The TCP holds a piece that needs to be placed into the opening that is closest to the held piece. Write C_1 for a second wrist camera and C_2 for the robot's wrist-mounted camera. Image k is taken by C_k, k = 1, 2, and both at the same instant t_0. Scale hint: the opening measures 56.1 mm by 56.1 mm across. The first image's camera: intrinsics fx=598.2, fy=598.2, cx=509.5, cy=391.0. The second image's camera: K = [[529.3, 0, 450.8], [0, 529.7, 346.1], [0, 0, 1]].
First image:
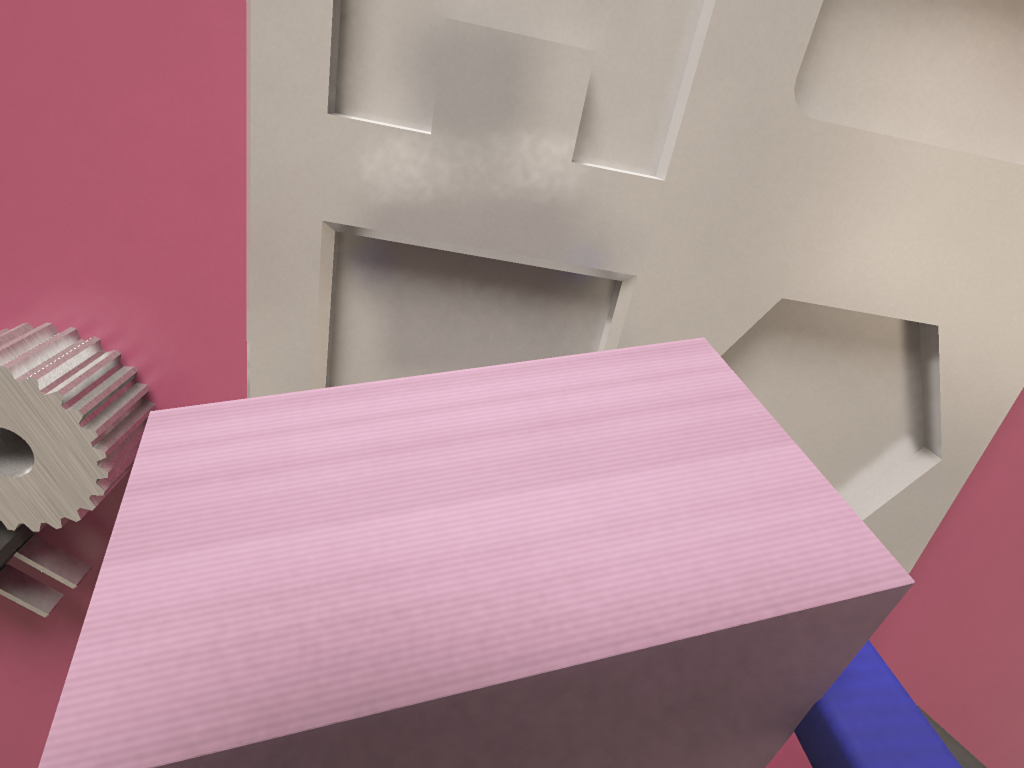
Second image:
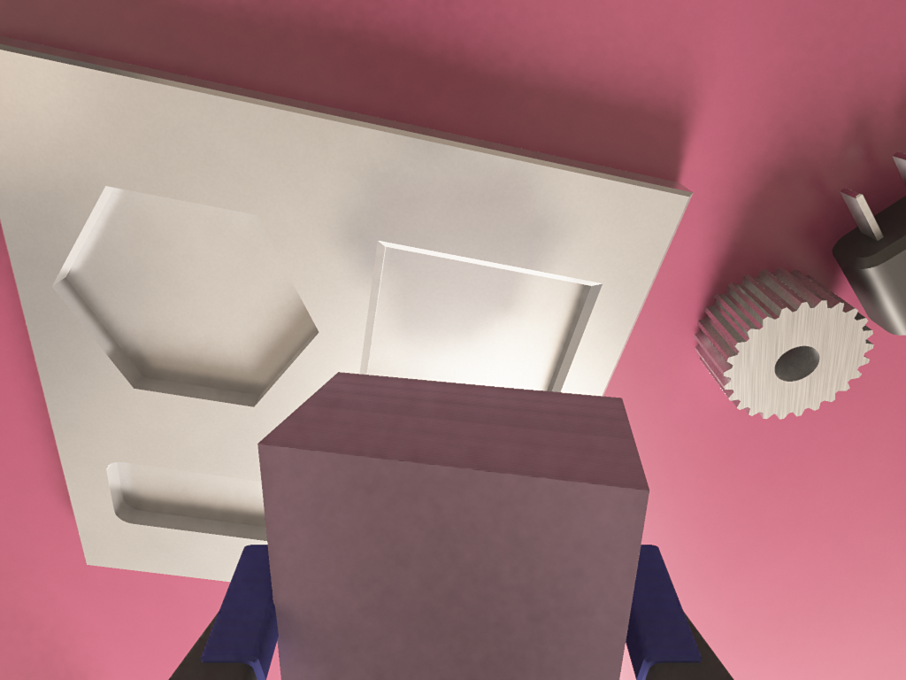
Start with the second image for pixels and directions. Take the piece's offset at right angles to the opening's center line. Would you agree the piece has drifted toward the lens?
No
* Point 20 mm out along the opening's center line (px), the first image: (459, 439)
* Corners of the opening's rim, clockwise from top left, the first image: (332, 233), (624, 284), (561, 513), (317, 484)
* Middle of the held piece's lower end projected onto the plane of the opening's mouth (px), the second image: (463, 368)

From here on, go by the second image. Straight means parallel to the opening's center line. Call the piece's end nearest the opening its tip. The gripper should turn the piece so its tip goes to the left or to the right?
So the tip goes to the left.

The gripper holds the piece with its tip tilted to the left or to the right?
The tip is tilted to the right.

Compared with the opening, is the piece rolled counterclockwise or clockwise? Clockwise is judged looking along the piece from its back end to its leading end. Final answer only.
Counterclockwise
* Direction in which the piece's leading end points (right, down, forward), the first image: [-0.24, -0.63, 0.74]
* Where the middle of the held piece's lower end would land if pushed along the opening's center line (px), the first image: (465, 374)
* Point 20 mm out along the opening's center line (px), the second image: (469, 400)
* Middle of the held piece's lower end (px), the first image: (461, 539)
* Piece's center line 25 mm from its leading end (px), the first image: (507, 745)
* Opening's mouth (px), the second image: (467, 357)
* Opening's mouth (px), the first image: (461, 390)

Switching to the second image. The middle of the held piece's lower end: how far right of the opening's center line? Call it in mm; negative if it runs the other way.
-1.3

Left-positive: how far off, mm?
1.3 mm

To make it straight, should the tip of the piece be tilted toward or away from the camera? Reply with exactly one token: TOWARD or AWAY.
TOWARD
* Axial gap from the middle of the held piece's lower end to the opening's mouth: 51.7 mm
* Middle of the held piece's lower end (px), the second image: (468, 507)

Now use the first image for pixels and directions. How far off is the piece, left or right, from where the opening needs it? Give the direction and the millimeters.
0.8 mm right

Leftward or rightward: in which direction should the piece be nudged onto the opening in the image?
Leftward
